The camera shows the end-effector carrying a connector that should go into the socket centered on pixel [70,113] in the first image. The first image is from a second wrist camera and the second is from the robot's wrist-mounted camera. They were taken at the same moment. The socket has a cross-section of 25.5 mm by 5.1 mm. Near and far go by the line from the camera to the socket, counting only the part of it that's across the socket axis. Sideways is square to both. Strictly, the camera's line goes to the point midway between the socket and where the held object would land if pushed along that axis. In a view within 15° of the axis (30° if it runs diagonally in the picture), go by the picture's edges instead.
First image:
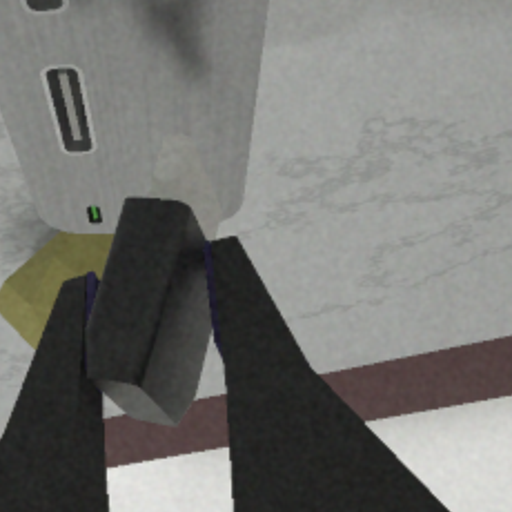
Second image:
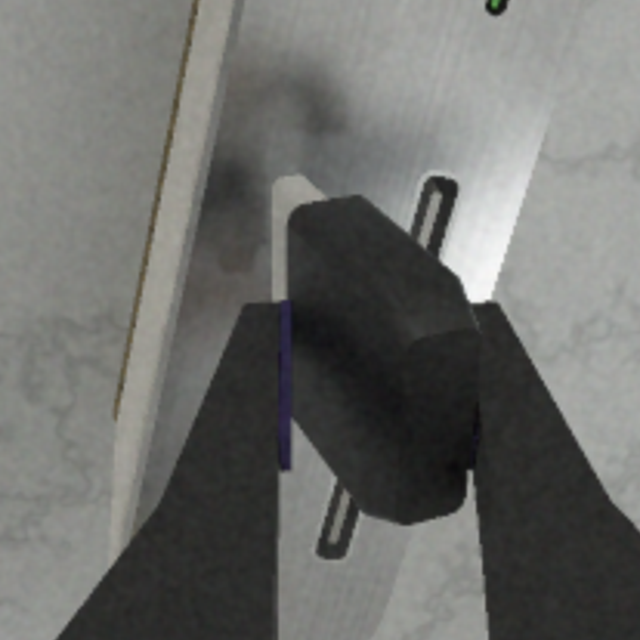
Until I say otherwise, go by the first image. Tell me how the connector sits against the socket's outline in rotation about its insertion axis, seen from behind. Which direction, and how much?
Counterclockwise, 14 degrees
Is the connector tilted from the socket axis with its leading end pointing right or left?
right
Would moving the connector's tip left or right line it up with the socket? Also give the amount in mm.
left, 20.5 mm
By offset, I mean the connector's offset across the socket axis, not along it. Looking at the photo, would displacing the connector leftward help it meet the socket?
Yes
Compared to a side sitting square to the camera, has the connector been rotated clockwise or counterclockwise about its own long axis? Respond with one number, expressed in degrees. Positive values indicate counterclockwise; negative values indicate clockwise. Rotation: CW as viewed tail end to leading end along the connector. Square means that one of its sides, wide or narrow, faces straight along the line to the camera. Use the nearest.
21
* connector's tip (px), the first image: (195, 176)
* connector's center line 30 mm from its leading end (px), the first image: (149, 346)
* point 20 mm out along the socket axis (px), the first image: (71, 218)
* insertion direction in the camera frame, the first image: [-0.02, -0.93, 0.37]
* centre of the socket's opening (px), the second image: (418, 262)
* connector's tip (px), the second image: (288, 268)
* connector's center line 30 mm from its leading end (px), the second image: (395, 385)
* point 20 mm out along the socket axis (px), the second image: (450, 323)
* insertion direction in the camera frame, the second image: [-0.12, -0.45, 0.89]
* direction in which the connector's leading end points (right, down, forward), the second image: [-0.40, -0.47, 0.79]
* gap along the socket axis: 13.2 mm
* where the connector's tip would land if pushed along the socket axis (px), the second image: (278, 230)
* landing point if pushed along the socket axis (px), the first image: (190, 107)
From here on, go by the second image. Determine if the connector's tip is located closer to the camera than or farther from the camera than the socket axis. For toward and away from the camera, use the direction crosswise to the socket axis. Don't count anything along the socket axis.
closer
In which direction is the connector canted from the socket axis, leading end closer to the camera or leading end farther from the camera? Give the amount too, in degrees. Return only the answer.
closer, 9°
